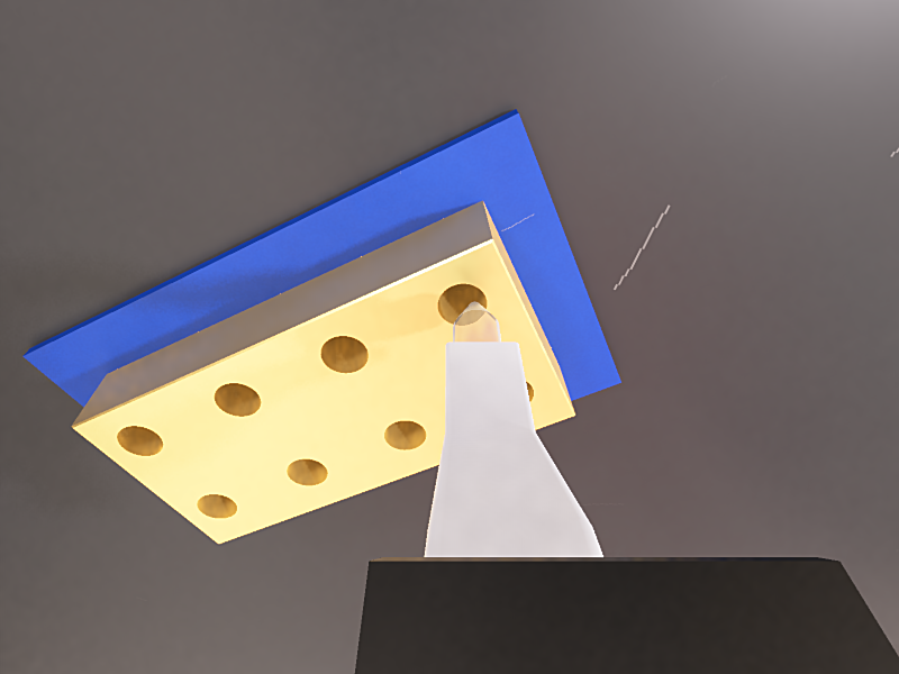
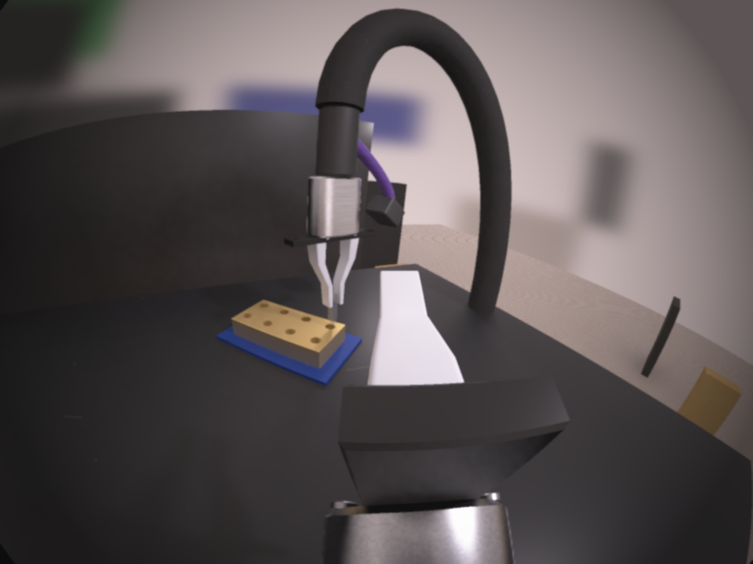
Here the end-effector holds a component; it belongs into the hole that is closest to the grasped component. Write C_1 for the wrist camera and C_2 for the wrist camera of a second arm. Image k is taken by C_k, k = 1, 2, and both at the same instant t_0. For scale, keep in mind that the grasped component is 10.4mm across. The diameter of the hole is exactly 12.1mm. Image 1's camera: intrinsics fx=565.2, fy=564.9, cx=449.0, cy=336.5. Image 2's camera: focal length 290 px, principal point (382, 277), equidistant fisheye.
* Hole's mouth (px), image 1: (462, 305)
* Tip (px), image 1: (474, 306)
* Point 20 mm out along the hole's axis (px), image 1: (469, 356)
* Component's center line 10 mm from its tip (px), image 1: (476, 330)
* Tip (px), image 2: (332, 324)
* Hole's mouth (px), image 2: (330, 326)
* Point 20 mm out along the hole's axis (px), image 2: (330, 311)
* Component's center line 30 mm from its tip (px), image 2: (332, 300)
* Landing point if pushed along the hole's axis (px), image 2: (332, 327)
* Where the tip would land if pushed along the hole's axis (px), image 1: (473, 299)
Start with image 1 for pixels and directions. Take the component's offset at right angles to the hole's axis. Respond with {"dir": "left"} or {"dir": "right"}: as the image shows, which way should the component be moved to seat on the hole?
{"dir": "left"}
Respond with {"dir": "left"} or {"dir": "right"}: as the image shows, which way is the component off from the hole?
{"dir": "right"}
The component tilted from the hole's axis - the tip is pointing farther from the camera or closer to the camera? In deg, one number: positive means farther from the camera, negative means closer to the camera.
0
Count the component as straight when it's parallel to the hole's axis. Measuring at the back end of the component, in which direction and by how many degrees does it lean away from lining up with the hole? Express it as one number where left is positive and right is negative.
+3°
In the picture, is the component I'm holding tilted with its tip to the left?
No
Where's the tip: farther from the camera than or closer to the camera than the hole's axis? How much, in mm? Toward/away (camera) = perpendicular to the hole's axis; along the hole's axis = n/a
Closer, 1 mm
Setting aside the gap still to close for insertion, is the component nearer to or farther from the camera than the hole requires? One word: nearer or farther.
nearer
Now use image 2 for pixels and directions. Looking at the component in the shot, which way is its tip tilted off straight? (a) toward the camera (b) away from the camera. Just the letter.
a
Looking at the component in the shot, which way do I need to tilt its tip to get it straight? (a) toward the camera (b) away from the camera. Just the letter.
b
